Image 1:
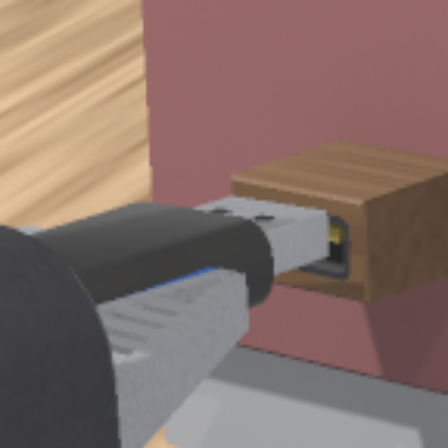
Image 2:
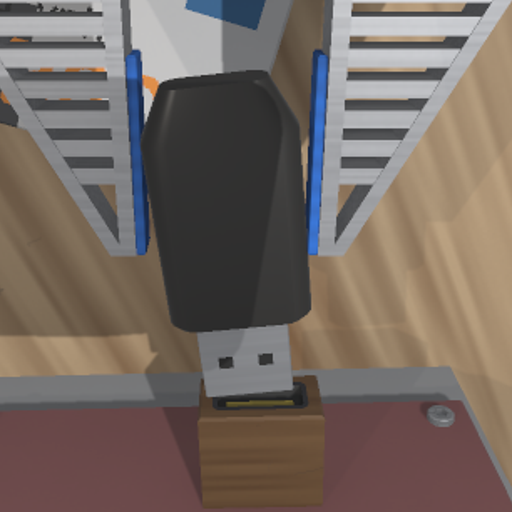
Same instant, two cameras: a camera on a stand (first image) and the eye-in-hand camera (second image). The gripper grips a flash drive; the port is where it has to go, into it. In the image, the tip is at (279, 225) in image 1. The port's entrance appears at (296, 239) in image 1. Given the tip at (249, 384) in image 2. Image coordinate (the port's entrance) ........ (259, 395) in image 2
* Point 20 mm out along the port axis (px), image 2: (257, 273)
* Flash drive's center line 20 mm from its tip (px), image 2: (234, 259)
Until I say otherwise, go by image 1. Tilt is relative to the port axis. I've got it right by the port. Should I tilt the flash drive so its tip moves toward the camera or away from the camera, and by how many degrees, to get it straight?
Tip toward the camera, 4.9°
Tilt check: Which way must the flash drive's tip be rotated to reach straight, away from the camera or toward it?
The tip must be rotated 4.9° toward the camera.
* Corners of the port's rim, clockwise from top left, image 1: (249, 205), (343, 224), (345, 273), (251, 253)
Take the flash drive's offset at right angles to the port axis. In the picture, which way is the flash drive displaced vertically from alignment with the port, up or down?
Up
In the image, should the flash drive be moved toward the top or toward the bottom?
Bottom
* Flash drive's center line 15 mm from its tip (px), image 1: (178, 259)
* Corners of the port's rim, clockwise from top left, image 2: (217, 386), (300, 384), (303, 405), (217, 407)
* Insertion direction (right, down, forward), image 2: [0.03, 0.91, 0.40]
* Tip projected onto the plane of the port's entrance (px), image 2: (249, 406)
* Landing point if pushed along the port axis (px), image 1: (307, 216)
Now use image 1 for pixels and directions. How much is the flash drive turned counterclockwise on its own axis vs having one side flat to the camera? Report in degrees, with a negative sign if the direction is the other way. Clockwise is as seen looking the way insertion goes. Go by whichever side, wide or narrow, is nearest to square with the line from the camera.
-21.3
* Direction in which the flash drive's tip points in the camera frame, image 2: [0.11, 0.89, 0.43]
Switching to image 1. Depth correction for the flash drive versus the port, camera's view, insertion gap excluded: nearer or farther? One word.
farther
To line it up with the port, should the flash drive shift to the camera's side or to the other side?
the other side
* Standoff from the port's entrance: 3.9 mm
